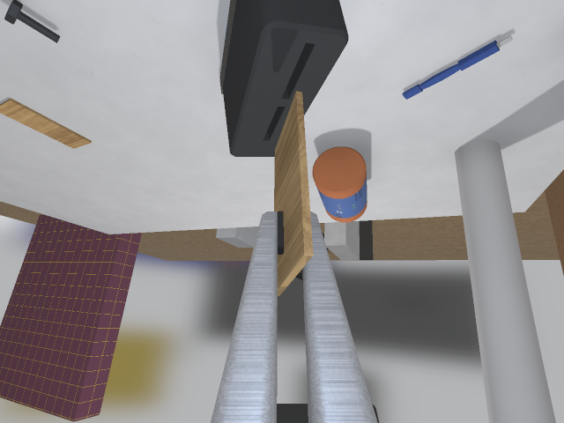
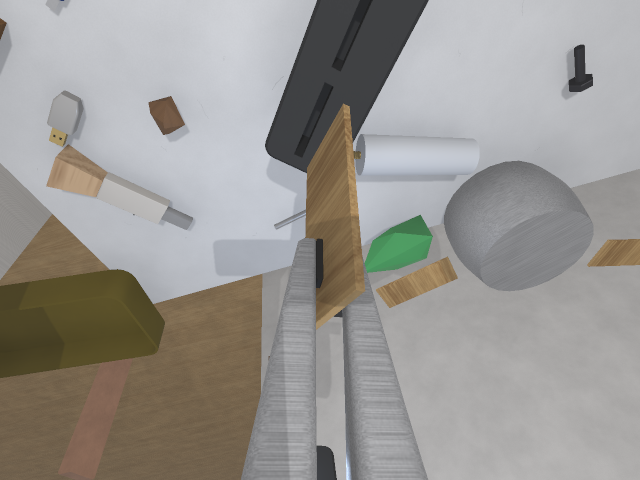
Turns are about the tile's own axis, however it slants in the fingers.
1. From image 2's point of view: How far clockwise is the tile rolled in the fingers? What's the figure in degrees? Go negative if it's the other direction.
+16
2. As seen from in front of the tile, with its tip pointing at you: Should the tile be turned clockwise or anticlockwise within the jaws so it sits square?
Clockwise
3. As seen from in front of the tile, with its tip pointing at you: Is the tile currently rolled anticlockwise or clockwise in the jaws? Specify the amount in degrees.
Anticlockwise, 16 degrees
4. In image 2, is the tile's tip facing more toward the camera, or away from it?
Away
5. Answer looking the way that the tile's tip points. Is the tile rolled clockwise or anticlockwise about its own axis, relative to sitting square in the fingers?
Clockwise
